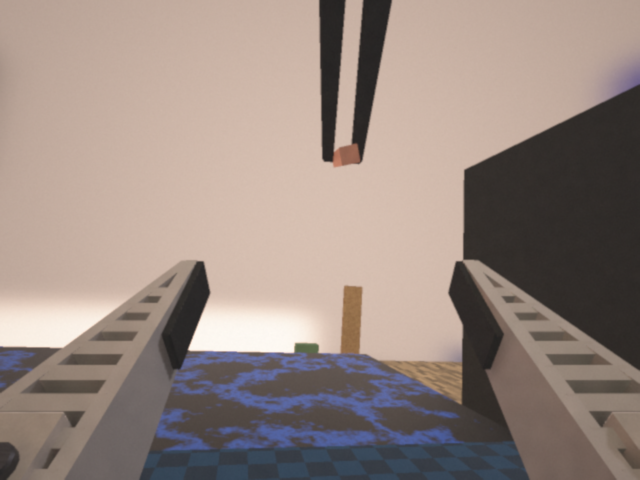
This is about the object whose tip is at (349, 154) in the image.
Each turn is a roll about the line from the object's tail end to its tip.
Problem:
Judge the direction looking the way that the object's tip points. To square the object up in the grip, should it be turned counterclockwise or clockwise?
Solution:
Counterclockwise
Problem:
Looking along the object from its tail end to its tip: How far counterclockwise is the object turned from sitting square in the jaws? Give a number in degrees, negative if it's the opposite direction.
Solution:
-15.7
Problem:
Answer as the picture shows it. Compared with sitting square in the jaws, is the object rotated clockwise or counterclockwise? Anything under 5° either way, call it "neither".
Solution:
Counterclockwise
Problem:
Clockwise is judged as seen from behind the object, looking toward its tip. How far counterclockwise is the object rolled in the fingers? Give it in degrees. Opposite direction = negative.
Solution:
-15.7
